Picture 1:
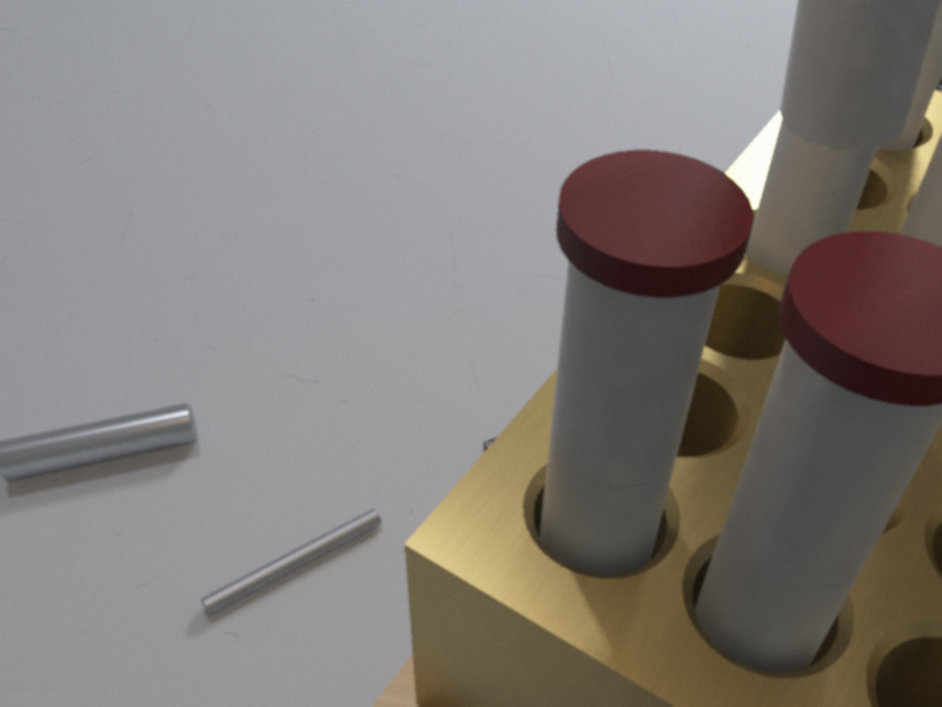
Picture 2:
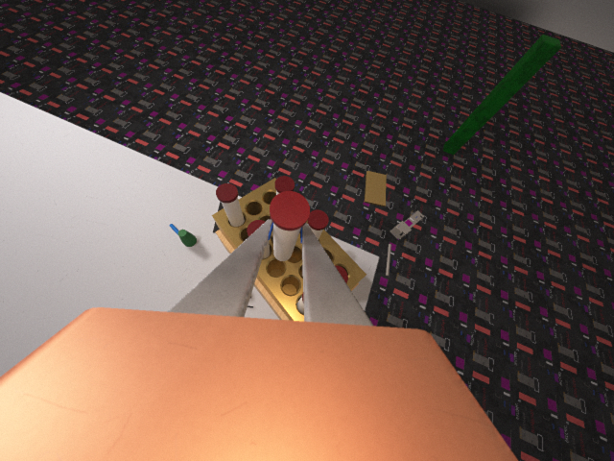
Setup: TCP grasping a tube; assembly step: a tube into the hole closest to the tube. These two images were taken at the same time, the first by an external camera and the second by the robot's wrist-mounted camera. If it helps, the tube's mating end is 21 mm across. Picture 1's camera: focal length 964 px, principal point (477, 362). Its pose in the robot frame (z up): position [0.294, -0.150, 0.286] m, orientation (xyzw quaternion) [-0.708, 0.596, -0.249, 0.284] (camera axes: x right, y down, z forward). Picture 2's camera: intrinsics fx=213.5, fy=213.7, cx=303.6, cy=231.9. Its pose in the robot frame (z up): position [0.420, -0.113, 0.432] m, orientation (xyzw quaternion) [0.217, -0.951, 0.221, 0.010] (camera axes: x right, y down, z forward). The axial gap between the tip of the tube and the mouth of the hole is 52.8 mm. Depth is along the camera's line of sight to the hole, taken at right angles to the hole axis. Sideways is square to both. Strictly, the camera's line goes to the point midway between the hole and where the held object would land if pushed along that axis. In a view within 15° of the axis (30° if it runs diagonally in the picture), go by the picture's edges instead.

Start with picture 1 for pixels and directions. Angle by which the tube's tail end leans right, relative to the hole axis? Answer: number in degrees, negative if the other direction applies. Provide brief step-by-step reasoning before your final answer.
Lower end at (841, 117)
20 mm back along its center line: (865, 11)
If it were straight, that would be at (876, 7)
The difference has a component of 10.4 px left
At about 6.55 px/mm, that's 10.4 / 6.55 = 1.6 mm
Its tail end leans asin(1.6 / 20) = 5° that way, so its lower end points right
Answer: -5

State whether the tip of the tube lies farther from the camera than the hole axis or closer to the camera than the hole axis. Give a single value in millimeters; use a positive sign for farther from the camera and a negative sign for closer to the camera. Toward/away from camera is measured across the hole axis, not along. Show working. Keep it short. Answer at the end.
Picture 1: lower end at (841, 117), hole at (742, 314)
Picture 2: lower end at (282, 252), hole at (276, 267)
Let g be the gap along the axis, d the offset away from picture 1's camera, and s the offset to the right in picture 1
s ≈ 7.2 mm
In picture 1 it looks 37.2 mm out along the axis: 0.76 g + 0.65 d - 0.01 s = 37.2
In picture 2 it looks 7.9 mm across the axis (right is positive): -0.75 d + 0.66 s = 7.9
Solving: g = 52.6 mm, d = -4.2 mm
Answer: -4.2

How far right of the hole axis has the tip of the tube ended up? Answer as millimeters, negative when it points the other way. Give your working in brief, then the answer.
Lower end at (841, 117), hole at (742, 314)
Gap along the axis ≈ 52.8 mm
Pushed straight in, it lands at (771, 335)
Its miss has a component of 34.5 px right
Scale that way ≈ 4.79 px/mm
Offset = 34.5 / 4.79 = 7.2 mm
Answer: 7.2

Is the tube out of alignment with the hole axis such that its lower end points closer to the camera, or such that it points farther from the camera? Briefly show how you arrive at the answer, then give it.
If it were straight, the tube would be seen about 61° from end-on
It's seen about 56° from end-on
Its tail end leans 61 - 56 = 5° closer to the camera, so its lower end points farther from the camera
Answer: Farther

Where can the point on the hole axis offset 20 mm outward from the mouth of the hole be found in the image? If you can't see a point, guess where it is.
(762, 241)

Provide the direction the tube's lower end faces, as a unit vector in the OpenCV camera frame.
[0.09, 0.66, 0.74]

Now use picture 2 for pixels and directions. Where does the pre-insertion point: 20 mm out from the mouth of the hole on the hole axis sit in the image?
(276, 263)

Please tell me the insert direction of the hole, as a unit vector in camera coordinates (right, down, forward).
[-0.11, 0.42, 0.90]

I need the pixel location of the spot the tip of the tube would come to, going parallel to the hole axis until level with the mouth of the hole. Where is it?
(281, 265)

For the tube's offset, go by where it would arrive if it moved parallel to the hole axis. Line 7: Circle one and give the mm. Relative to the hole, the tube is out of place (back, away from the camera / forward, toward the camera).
Back, away from the camera, 3.1 mm

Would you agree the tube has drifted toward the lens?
No
